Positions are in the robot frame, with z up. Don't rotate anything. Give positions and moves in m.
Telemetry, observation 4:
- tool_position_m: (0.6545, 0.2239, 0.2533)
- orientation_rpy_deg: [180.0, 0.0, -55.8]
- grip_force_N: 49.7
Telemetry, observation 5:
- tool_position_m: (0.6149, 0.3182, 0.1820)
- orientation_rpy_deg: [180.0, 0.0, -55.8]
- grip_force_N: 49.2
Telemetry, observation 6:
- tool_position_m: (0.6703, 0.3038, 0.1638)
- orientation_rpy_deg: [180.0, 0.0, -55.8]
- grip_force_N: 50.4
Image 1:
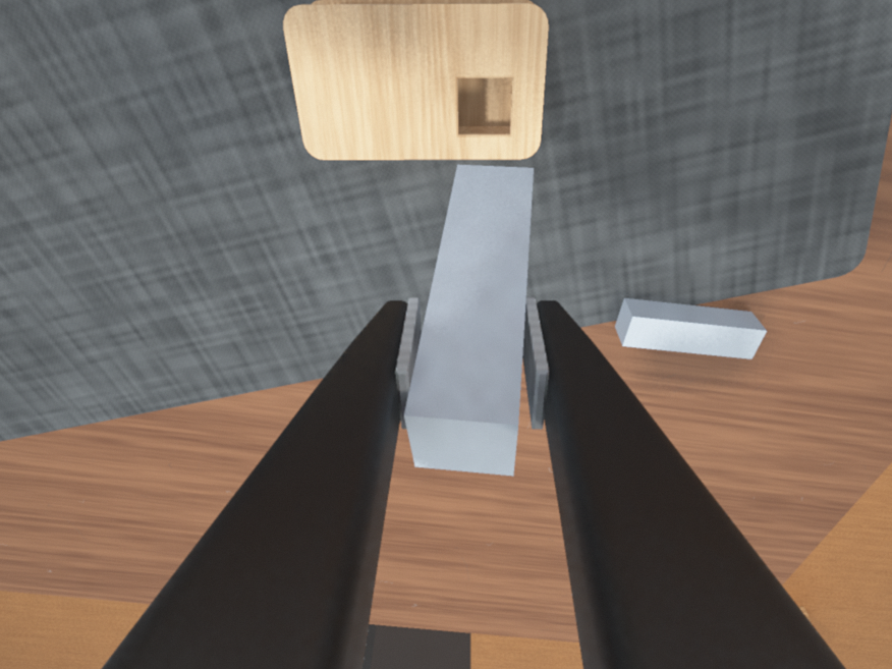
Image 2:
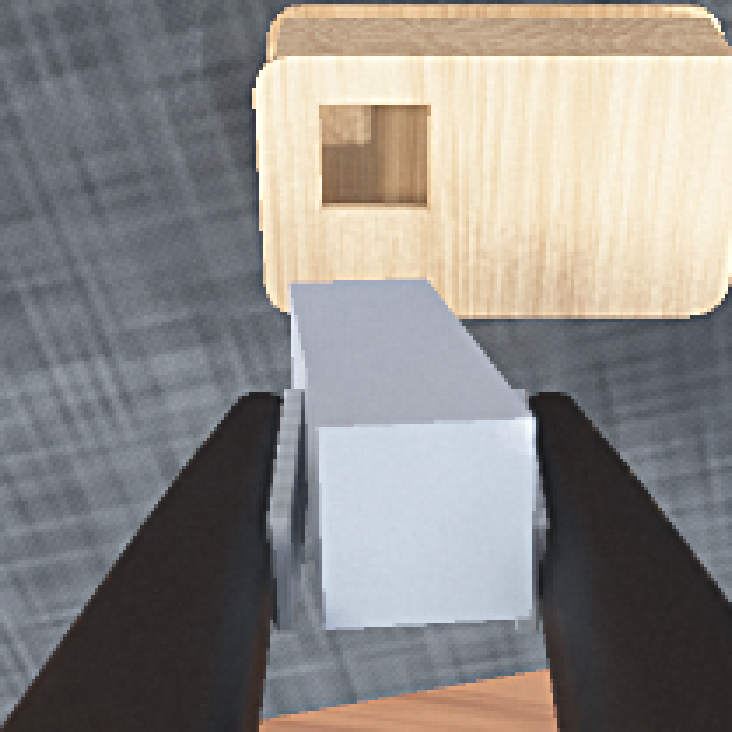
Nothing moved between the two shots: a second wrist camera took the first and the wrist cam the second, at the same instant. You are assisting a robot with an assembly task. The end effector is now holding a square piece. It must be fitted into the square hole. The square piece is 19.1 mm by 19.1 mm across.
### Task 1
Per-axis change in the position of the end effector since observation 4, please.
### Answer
(0.0158, 0.0799, -0.0895)
